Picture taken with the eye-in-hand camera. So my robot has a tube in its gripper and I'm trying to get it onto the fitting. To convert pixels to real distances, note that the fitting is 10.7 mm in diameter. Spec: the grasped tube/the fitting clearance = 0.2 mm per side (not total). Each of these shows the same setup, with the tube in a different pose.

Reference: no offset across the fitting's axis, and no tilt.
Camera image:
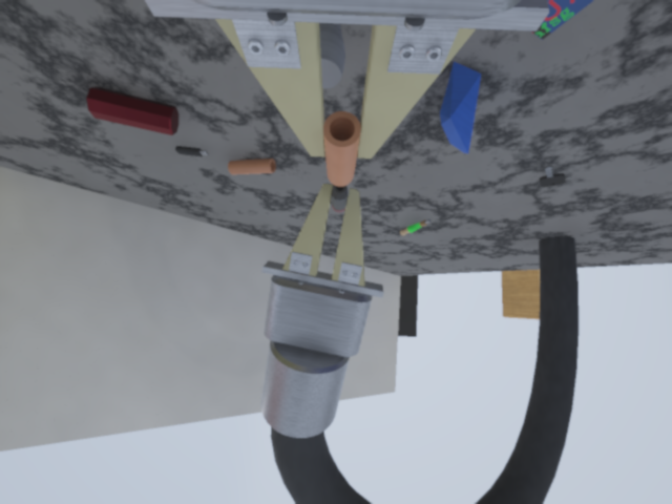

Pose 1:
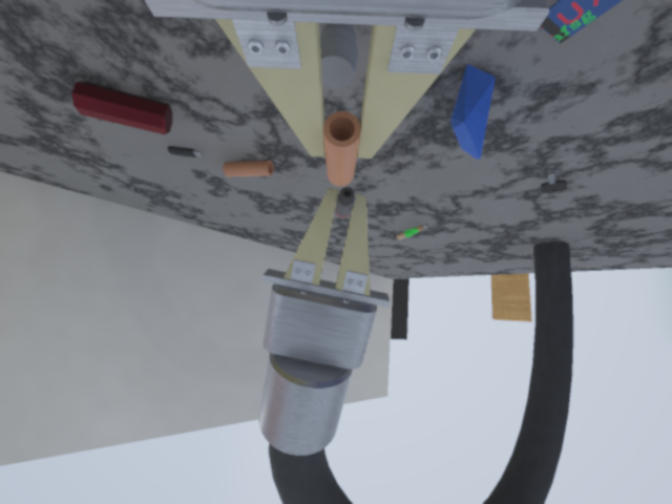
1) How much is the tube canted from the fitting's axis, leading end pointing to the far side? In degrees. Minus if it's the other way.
+1

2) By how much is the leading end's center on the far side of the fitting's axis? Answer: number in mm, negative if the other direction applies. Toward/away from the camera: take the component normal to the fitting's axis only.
+5.7
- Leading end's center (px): (340, 173)
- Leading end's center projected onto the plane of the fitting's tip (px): (339, 182)
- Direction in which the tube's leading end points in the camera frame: [-0.01, 0.11, 0.99]

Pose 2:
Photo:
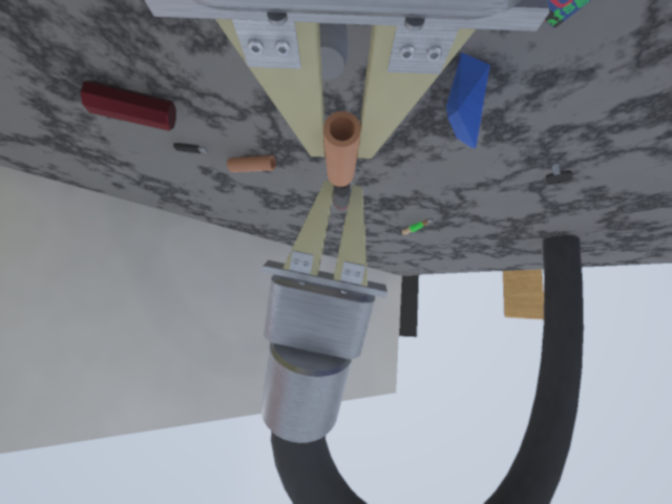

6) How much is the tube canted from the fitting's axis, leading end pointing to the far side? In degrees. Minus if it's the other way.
0

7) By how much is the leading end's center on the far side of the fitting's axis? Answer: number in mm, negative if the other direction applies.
-0.3
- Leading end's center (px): (340, 173)
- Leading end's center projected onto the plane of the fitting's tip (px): (340, 183)
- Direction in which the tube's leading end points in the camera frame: [-0.01, 0.11, 0.99]

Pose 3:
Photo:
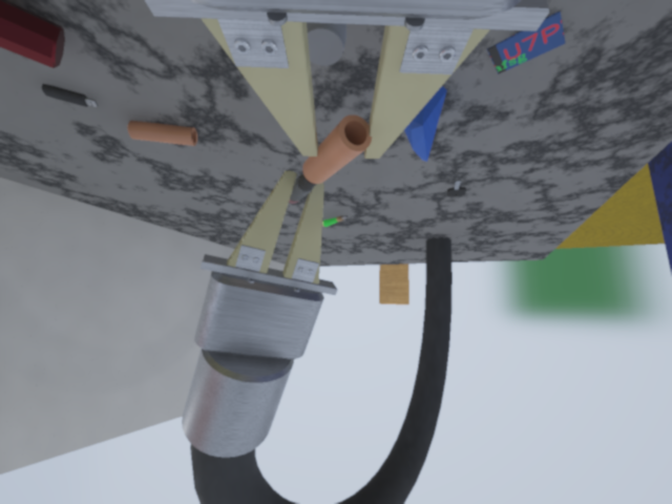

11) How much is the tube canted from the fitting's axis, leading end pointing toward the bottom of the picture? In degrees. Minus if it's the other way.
0

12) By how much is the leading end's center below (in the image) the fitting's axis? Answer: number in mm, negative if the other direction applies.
-0.9
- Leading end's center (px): (315, 170)
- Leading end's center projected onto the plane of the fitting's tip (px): (309, 176)
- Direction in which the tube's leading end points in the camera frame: [-0.40, 0.07, 0.91]

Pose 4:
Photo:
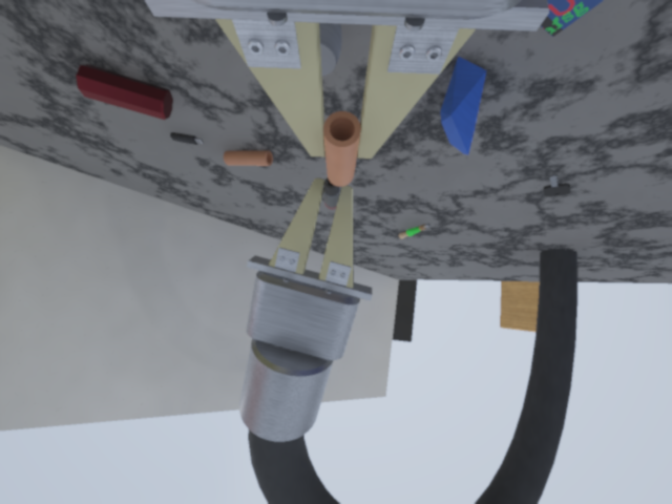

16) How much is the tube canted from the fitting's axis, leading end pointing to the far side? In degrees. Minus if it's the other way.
0

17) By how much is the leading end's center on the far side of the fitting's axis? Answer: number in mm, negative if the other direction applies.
-0.1
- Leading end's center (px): (340, 173)
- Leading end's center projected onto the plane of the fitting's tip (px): (340, 182)
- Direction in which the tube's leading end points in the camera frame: [-0.01, 0.11, 0.99]

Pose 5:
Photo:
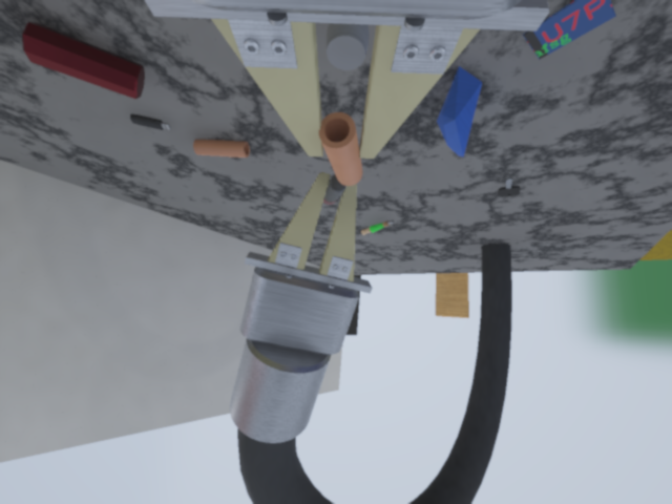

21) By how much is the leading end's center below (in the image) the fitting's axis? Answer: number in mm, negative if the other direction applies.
+3.8
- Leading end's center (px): (349, 173)
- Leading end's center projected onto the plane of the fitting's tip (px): (342, 182)
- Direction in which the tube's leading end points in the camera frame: [0.13, 0.09, 0.99]

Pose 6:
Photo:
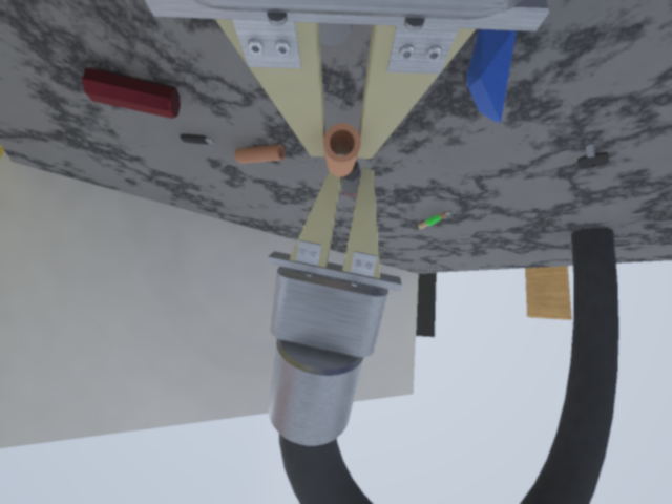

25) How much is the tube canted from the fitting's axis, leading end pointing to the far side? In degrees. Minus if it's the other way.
+13

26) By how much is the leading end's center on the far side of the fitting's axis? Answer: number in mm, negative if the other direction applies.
+0.5
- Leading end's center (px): (340, 163)
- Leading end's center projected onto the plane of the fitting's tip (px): (340, 164)
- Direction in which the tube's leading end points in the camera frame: [-0.01, -0.12, 0.99]

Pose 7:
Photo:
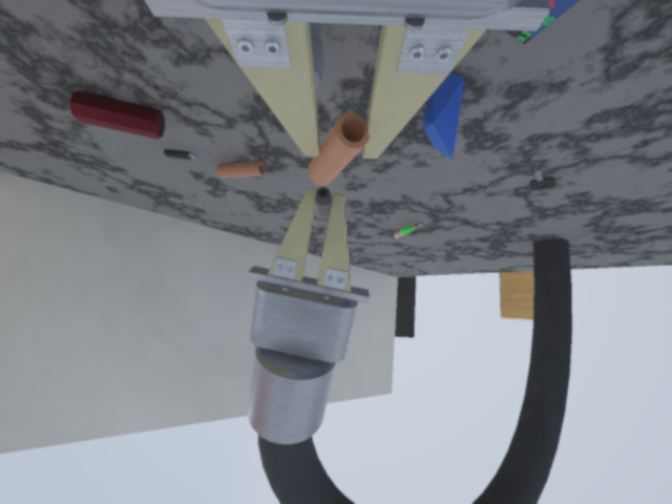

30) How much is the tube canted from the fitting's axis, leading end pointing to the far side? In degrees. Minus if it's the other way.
+3

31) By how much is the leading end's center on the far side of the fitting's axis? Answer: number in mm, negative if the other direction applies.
+4.4
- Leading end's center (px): (320, 172)
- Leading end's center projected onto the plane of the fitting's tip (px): (323, 186)
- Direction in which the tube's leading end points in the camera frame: [-0.32, 0.10, 0.94]
